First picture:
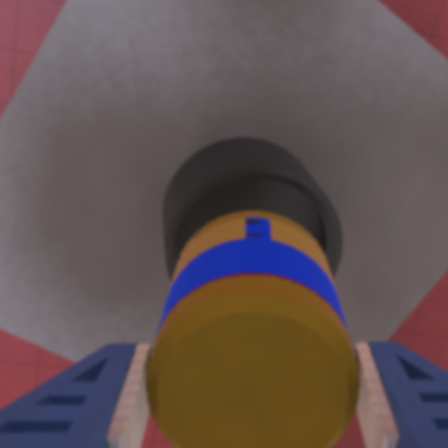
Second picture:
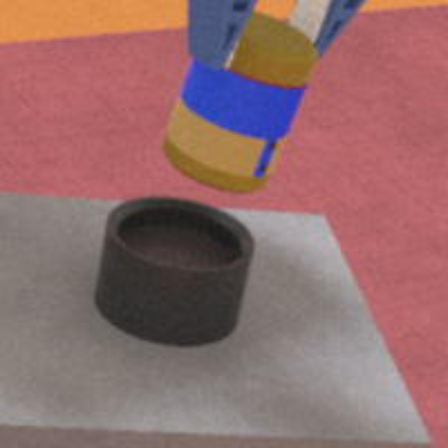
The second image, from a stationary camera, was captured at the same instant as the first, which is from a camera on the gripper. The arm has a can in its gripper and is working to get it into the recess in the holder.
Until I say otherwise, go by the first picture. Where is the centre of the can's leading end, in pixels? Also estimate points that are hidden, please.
(252, 281)

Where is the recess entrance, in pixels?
(255, 252)

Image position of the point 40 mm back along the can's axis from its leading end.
(253, 383)

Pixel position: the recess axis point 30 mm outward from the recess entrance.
(278, 313)

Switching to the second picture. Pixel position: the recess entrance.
(181, 232)

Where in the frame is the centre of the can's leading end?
(213, 168)

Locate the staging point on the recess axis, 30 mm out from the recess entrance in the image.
(198, 141)

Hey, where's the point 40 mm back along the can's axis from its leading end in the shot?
(260, 42)

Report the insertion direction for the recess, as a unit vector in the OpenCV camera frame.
[-0.16, 0.81, 0.57]

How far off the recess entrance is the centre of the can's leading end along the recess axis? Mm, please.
22.0 mm

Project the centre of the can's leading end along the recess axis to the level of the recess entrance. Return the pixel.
(199, 234)

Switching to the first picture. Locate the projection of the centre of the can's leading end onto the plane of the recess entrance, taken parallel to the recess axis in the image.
(238, 240)

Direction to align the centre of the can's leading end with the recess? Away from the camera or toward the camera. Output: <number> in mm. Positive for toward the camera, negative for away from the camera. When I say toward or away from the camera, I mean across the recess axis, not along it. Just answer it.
-4.8

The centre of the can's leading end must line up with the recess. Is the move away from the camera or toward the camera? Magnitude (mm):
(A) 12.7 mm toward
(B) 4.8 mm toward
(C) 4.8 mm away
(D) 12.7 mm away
C

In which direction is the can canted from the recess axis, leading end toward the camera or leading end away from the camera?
Away

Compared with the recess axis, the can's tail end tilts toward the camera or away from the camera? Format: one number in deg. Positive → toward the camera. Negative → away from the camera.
+7

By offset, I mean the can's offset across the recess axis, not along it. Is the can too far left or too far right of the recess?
left

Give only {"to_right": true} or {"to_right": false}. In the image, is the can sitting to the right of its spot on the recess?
{"to_right": false}

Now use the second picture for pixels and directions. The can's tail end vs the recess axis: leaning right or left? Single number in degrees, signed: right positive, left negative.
+9

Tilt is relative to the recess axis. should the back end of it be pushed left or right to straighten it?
left
